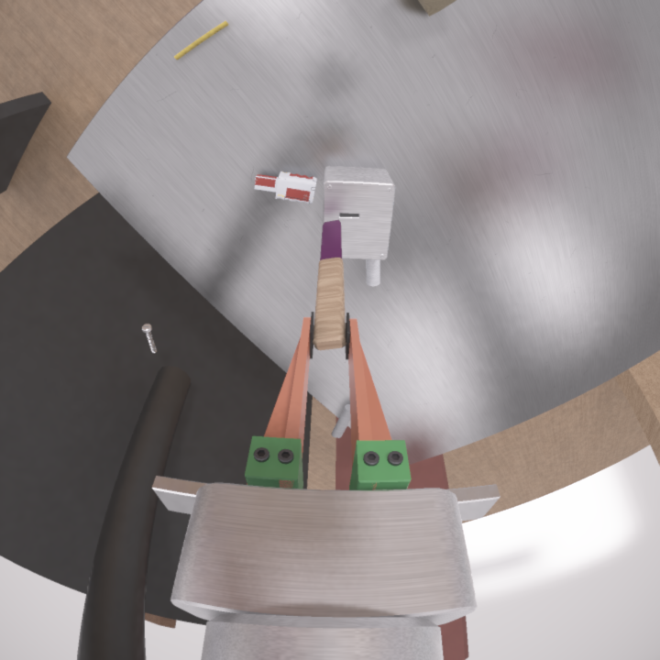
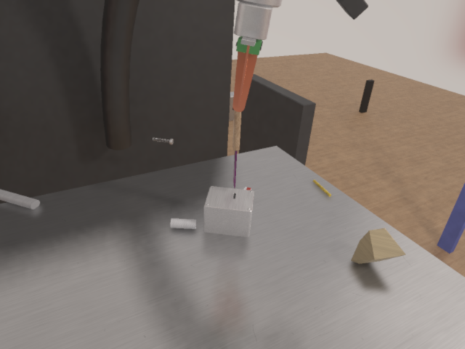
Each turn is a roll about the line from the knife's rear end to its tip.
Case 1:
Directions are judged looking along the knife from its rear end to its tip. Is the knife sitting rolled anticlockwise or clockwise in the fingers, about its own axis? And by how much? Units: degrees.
anticlockwise, 12°
